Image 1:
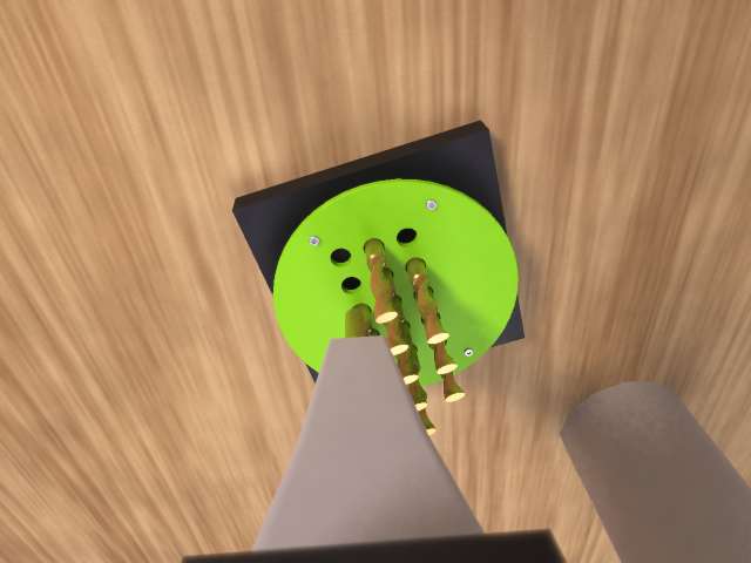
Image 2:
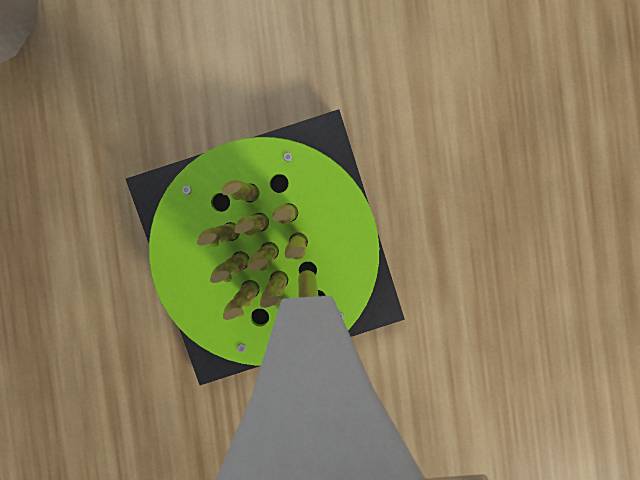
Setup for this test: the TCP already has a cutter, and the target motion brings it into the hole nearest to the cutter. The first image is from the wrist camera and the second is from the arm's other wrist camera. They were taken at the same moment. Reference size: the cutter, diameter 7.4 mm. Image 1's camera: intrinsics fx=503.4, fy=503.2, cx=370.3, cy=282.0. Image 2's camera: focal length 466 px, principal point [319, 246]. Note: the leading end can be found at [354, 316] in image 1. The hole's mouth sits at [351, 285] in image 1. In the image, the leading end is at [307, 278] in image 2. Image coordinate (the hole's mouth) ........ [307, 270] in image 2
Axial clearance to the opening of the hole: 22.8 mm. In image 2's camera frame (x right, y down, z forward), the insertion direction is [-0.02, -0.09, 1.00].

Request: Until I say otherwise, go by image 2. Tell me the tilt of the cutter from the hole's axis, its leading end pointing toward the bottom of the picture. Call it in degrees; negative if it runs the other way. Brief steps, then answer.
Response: Leading end at [307, 278]
10 mm back along its center line: [307, 287]
If it were straight, that would be at [307, 282]
The difference has a component of 5.6 px toward the bottom of the picture
At about 2.54 px/mm, that's 5.6 / 2.54 = 2.2 mm
Its back end leans asin(2.2 / 10) = 13° that way, so its leading end points toward the top of the picture
Answer: -13
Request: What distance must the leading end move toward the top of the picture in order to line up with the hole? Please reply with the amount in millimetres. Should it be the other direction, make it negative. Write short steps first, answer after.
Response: Leading end at [307, 278], hole at [307, 270]
Gap along the axis ≈ 22.8 mm
Pushed straight in, it lands at [307, 270]
Its miss has a component of 0.0 px toward the top of the picture
Scale that way ≈ 2.16 px/mm
Offset = 0.0 / 2.16 = 0.0 mm
Answer: 0.0
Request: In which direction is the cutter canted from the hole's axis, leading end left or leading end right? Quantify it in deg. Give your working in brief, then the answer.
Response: Leading end at [307, 278]
10 mm back along its center line: [307, 287]
If it were straight, that would be at [307, 282]
The difference has a component of 0.8 px right
At about 2.57 px/mm, that's 0.8 / 2.57 = 0.3 mm
Its back end leans asin(0.3 / 10) = 2° that way, so its leading end points left
Answer: left, 2°
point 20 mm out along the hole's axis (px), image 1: [353, 312]
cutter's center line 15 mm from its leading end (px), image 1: [355, 332]
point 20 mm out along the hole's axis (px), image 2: [307, 277]
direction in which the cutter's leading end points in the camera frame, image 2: [-0.05, -0.31, 0.95]
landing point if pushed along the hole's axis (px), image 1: [351, 285]
